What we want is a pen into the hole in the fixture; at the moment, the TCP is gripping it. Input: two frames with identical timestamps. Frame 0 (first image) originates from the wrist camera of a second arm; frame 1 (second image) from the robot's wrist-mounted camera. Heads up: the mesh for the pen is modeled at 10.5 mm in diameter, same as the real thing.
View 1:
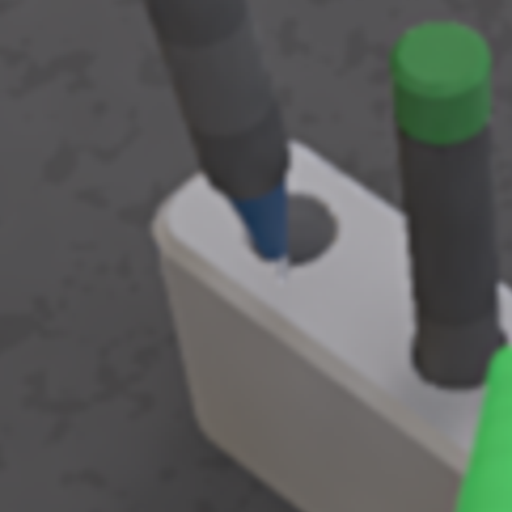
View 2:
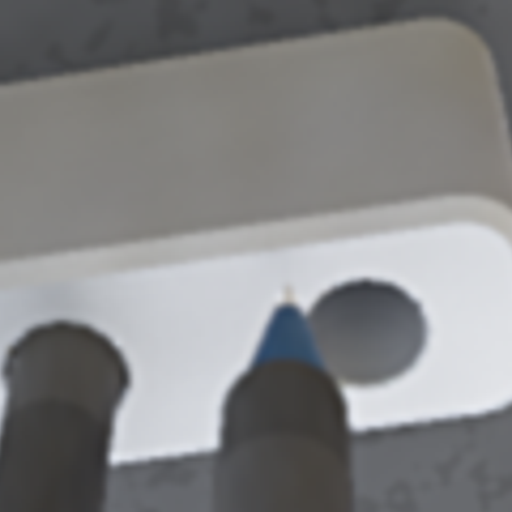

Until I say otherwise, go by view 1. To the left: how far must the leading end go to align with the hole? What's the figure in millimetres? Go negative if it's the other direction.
-1.8

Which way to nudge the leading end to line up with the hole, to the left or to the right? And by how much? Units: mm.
right, 1.8 mm

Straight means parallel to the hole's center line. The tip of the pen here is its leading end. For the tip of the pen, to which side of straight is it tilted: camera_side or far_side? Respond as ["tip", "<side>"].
["tip", "far_side"]

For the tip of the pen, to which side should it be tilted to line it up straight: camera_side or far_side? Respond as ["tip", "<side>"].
["tip", "camera_side"]

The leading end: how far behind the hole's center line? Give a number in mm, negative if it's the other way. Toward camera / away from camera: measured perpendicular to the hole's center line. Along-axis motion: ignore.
-9.2

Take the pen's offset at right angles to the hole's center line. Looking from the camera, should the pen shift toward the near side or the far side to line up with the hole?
Far side
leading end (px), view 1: (283, 279)
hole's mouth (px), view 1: (290, 229)
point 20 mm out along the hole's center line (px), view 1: (274, 125)
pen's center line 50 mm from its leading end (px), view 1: (203, 23)
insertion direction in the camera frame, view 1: [-0.02, 0.61, 0.79]
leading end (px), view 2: (288, 289)
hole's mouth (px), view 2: (365, 334)
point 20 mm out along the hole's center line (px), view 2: (373, 456)
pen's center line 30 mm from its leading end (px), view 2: (284, 449)
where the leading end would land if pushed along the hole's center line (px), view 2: (288, 278)
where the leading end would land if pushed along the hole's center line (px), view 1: (285, 288)

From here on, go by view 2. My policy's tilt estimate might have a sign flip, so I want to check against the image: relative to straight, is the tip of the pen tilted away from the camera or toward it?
The tip is tilted away from the camera.

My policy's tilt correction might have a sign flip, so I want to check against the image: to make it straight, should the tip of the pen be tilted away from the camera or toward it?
The tip should be tilted toward the camera.
